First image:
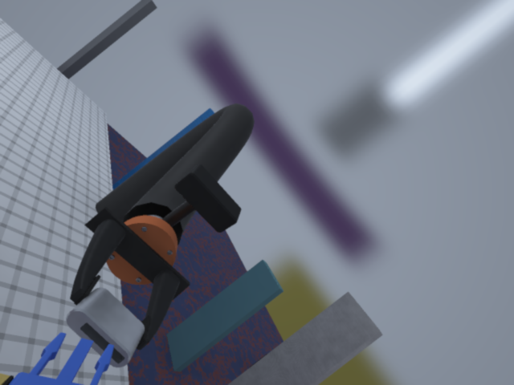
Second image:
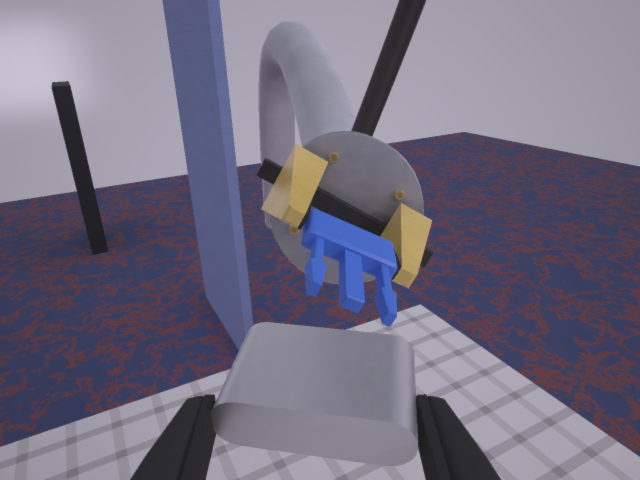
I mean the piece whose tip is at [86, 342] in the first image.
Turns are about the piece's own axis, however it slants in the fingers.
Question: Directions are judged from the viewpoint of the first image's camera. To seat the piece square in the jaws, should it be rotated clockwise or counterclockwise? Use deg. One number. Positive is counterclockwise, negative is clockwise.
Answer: +3.1

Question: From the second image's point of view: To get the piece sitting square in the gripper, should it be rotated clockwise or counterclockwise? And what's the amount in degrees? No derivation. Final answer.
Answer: Clockwise, 3.1 deg
